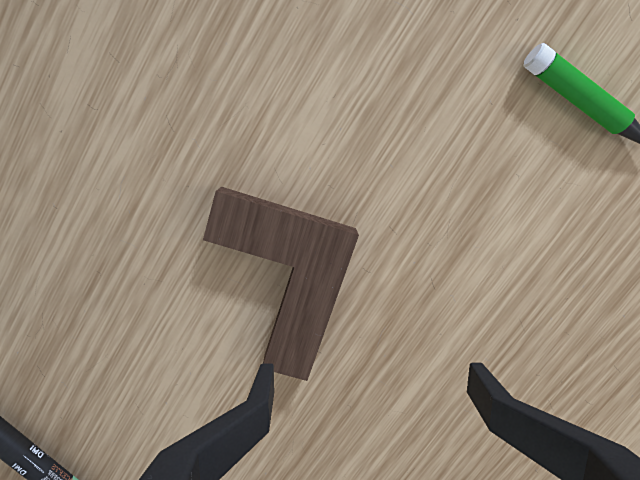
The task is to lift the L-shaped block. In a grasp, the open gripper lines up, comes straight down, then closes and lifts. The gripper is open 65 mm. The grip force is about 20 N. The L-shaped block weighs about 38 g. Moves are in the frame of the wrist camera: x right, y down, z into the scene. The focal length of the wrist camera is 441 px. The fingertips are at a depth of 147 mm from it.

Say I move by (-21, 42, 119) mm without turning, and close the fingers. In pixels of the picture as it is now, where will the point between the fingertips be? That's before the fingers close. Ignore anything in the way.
(313, 386)

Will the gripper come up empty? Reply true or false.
true
